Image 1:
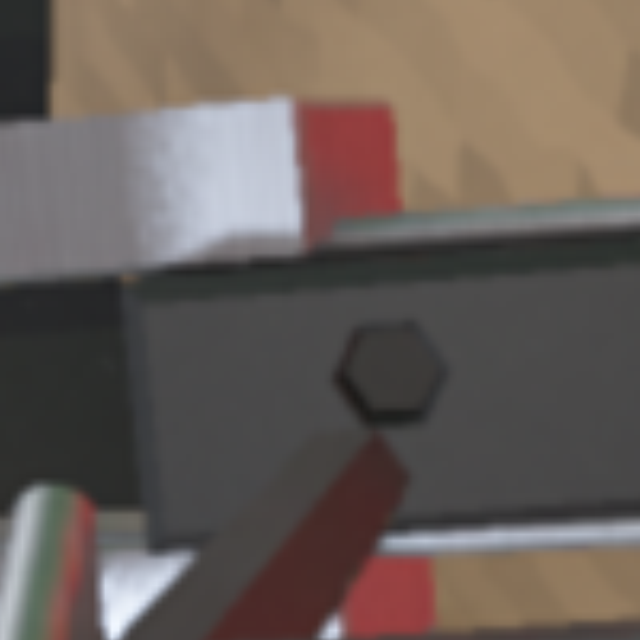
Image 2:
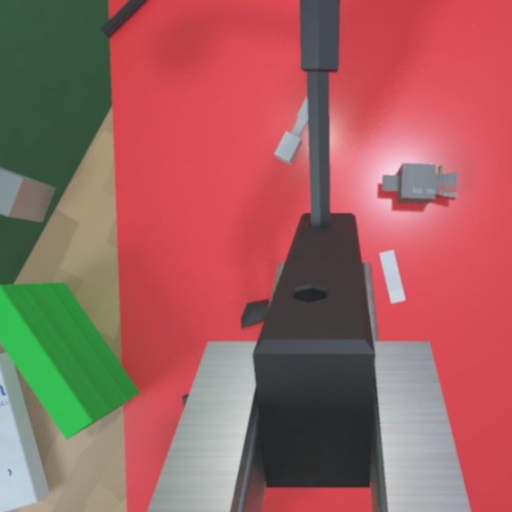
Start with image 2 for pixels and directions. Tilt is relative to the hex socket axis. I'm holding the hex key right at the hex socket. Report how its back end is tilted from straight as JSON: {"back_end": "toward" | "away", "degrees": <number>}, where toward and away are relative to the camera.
{"back_end": "toward", "degrees": 4}
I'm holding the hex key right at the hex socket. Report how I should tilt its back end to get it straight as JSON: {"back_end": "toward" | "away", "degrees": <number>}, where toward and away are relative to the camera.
{"back_end": "away", "degrees": 4}
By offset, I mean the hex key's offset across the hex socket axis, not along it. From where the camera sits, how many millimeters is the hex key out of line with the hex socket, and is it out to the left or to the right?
3 mm, to the right
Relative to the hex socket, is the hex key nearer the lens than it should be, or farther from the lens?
Nearer
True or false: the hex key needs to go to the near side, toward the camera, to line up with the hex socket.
False
